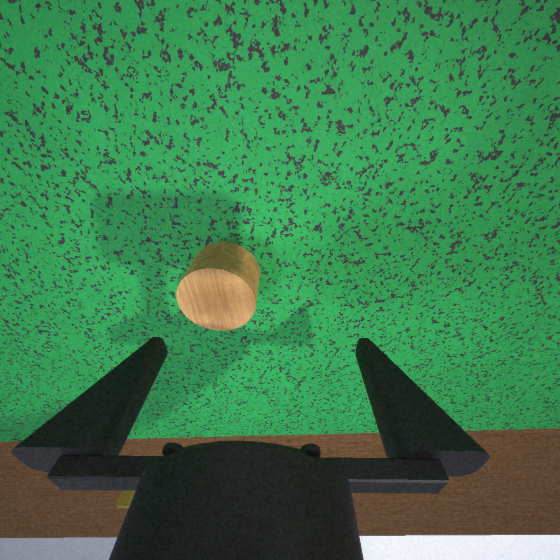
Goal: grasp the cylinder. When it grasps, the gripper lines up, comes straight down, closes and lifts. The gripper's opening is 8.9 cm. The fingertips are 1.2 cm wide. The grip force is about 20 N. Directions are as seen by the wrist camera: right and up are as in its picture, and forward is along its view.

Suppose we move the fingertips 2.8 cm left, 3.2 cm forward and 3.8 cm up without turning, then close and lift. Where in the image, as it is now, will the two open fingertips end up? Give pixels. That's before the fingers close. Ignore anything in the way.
(143, 267) and (293, 268)

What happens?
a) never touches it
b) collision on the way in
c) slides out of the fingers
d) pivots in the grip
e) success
e

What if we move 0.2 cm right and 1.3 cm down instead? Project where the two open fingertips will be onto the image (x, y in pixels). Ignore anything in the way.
(170, 373) and (361, 374)

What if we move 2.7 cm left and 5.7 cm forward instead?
(163, 324) and (291, 324)
